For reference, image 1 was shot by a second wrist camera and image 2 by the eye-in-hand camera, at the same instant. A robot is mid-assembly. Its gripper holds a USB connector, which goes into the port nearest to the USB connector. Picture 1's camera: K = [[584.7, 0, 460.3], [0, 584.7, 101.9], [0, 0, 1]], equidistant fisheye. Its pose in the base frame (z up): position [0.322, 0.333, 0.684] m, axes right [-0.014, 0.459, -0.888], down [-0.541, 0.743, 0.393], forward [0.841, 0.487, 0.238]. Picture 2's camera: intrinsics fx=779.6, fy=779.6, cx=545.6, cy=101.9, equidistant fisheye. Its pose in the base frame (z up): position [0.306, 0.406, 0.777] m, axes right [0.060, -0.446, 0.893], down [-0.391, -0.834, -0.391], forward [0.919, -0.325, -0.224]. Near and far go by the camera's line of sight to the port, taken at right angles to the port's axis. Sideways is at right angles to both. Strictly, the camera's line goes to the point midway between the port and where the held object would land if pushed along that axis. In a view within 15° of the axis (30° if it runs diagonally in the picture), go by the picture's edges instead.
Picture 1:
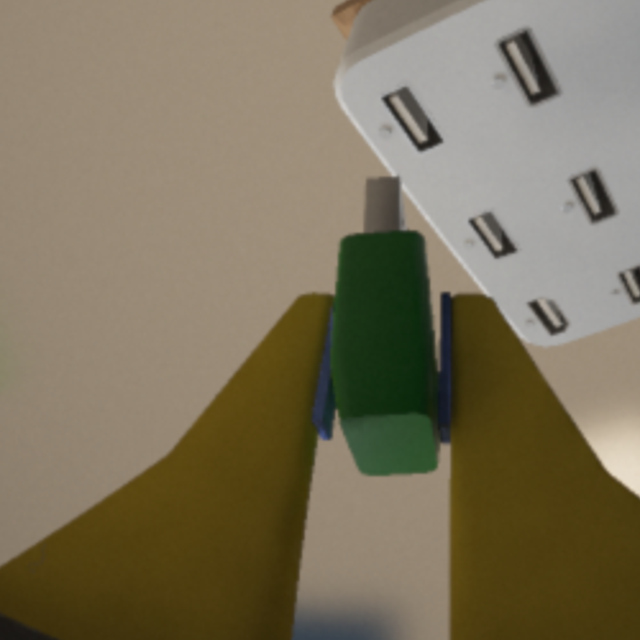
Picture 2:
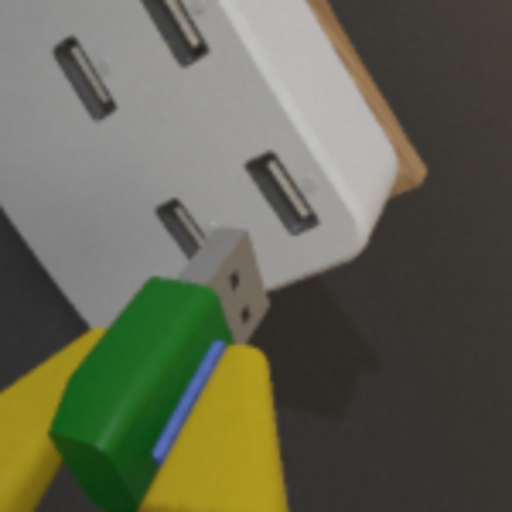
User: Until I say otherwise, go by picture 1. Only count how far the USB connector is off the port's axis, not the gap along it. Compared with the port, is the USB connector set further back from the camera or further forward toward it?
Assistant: Further back
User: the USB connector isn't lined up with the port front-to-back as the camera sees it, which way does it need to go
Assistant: forward, toward the camera
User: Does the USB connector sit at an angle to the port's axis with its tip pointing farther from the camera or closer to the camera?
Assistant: Farther
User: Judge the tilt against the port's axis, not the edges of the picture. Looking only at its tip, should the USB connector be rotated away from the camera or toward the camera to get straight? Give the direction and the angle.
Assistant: Toward the camera, 4.3°
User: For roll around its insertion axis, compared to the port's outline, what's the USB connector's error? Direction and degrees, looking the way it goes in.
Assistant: Clockwise 25.5°
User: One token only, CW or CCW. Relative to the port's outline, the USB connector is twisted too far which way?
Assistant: CW
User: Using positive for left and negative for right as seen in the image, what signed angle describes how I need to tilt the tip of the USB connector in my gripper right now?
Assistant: -4.3°
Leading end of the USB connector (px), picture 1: [387, 211]
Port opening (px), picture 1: [413, 120]
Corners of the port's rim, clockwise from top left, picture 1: [380, 97], [406, 85], [444, 142], [419, 153]
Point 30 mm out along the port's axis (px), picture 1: [400, 263]
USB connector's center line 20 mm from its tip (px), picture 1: [388, 329]
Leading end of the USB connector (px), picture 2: [244, 266]
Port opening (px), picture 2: [282, 194]
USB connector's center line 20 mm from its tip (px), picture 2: [166, 378]
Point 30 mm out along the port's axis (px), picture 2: [195, 320]
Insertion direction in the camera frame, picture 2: [0.06, -0.39, 0.92]
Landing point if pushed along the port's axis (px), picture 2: [296, 188]
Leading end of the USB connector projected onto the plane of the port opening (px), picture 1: [398, 126]
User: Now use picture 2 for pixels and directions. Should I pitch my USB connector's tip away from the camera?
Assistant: Yes.
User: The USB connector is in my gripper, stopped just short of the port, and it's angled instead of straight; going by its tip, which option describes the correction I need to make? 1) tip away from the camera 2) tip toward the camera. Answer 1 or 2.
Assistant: 1
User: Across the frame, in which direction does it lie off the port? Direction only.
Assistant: right
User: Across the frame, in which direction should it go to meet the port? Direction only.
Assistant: left
